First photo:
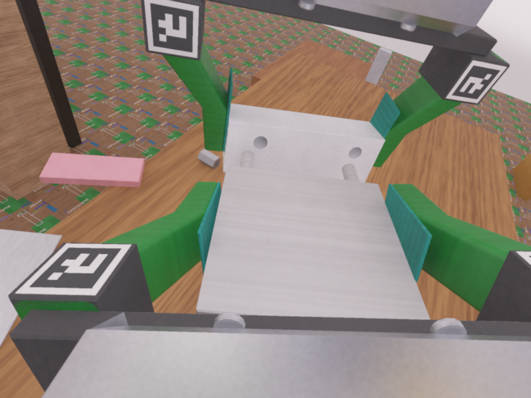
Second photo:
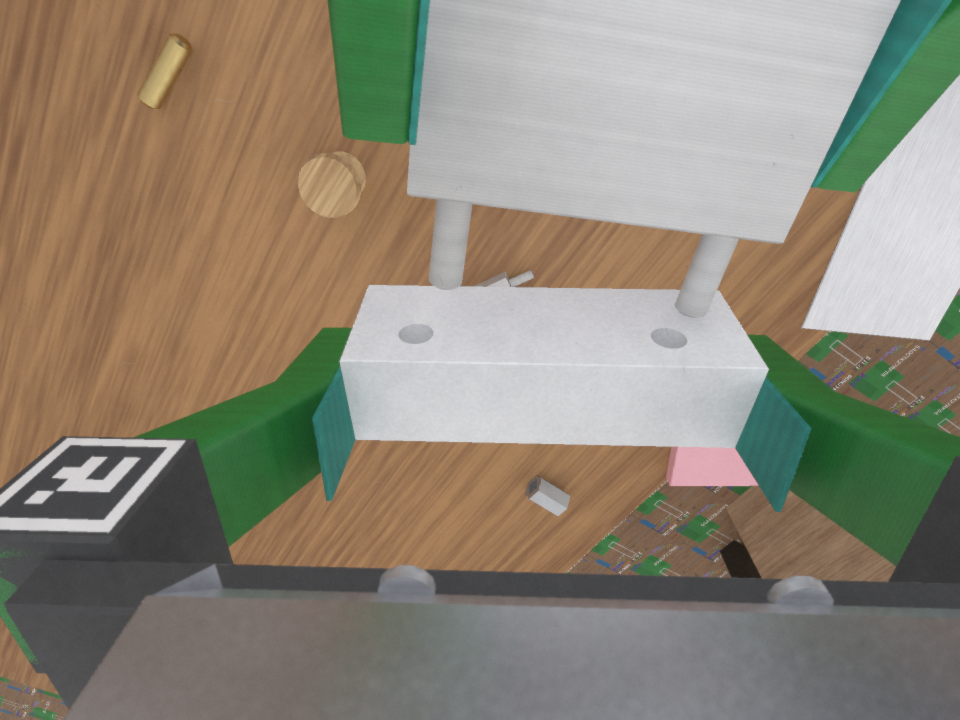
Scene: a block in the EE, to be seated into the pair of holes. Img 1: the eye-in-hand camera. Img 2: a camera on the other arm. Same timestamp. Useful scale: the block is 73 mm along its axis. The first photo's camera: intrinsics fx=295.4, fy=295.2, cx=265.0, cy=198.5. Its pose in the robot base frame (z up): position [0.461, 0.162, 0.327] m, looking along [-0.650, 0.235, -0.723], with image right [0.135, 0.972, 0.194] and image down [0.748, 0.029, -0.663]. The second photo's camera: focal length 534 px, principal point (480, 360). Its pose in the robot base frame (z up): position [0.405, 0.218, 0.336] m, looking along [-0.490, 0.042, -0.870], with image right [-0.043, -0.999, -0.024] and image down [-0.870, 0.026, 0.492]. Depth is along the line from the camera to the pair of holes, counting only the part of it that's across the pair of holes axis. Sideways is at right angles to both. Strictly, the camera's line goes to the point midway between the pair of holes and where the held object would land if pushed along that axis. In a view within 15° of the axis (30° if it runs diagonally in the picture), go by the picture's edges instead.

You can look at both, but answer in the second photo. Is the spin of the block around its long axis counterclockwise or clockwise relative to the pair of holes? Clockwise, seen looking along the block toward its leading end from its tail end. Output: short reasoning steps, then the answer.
Across its leading end, its midline runs from (429, 282) to (703, 313)
Matched to the pair of holes, that would run from (429, 278) to (706, 317)
So it's rolled about 3° counterclockwise
So: counterclockwise
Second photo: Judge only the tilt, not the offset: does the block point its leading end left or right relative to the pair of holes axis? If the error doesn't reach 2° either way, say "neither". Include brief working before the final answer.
Leading end at (570, 298)
30 mm back along its center line: (619, 113)
If it were straight, that would be at (592, 114)
The difference has a component of 27.1 px right
At about 7.16 px/mm, that's 27.1 / 7.16 = 3.8 mm
Its tail end leans asin(3.8 / 30) = 7° that way, so its leading end points left
So: left
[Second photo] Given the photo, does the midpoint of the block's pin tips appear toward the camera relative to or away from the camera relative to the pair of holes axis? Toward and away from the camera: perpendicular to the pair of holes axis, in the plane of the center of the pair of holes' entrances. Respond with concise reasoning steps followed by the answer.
The second photo: leading end at (570, 298), pair of holes at (541, 335)
The first photo: leading end at (298, 161), pair of holes at (309, 148)
Let g be the gap along the axis, d the offset away from the second photo's camera, and s the offset to the right in the second photo
s ≈ 4.2 mm
In the second photo it looks 6.9 mm out along the axis: 0.82 g + 0.58 d - 0.02 s = 6.9
In the first photo it looks -6.5 mm across the axis (right is positive): -0.7 d - 0.71 s = -6.5
Solving: g = 5.0 mm, d = 5.0 mm
So: away
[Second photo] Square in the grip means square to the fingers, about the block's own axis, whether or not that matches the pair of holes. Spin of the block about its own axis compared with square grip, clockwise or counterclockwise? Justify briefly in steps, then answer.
Across its leading end, its midline runs from (429, 282) to (703, 313)
Square in the fingers, that would run from (429, 292) to (695, 304)
So it's rolled about 8° clockwise
So: clockwise
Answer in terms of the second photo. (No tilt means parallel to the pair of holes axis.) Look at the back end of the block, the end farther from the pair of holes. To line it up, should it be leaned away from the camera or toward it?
Toward it
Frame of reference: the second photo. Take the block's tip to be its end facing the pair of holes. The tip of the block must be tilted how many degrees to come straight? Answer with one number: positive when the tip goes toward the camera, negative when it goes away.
-5°
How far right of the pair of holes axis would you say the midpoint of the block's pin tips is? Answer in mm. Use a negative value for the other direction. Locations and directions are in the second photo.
4.2
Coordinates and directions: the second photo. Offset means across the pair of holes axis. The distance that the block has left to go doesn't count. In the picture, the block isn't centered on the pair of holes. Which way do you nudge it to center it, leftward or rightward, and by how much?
Leftward, 4.2 mm
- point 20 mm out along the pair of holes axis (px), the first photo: (321, 174)
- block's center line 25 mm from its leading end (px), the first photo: (302, 201)
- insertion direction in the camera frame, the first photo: [-0.12, -0.64, 0.76]
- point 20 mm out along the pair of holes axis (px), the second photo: (551, 228)
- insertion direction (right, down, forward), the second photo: [0.00, 0.79, 0.62]
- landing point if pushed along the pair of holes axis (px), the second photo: (567, 322)
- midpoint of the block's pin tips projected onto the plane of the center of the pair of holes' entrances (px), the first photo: (296, 155)
